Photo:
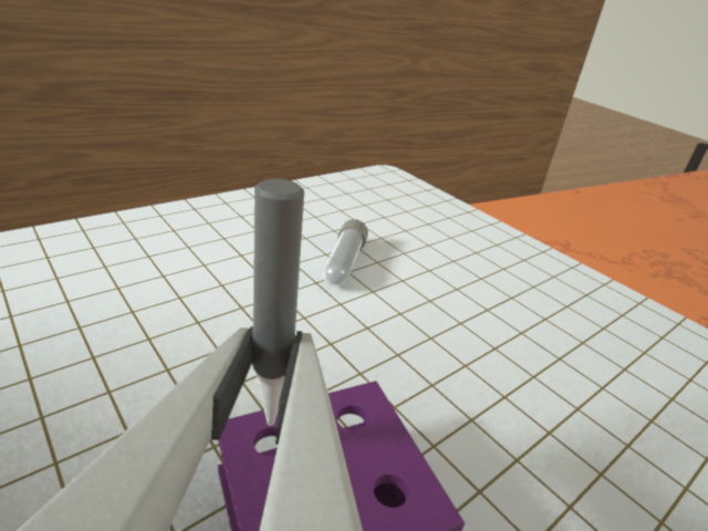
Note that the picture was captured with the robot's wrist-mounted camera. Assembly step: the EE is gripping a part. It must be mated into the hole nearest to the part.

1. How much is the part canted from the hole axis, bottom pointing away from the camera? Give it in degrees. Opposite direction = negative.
-2
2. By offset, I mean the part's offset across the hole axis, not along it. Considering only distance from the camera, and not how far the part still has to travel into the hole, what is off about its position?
It is too close to the camera
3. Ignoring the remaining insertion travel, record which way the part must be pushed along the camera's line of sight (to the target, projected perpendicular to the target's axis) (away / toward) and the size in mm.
Away, 1.2 mm
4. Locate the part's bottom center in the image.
[270, 423]
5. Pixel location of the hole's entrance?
[271, 441]
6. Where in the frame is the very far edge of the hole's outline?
[271, 427]
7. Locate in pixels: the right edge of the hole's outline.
[287, 440]
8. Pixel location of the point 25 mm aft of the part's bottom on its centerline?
[273, 363]
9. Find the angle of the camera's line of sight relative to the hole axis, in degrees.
38
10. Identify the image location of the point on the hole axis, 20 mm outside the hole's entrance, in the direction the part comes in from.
[272, 399]
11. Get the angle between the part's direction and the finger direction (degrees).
73
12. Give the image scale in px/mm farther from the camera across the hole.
2.5
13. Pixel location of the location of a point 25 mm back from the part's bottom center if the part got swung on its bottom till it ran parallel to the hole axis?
[272, 365]
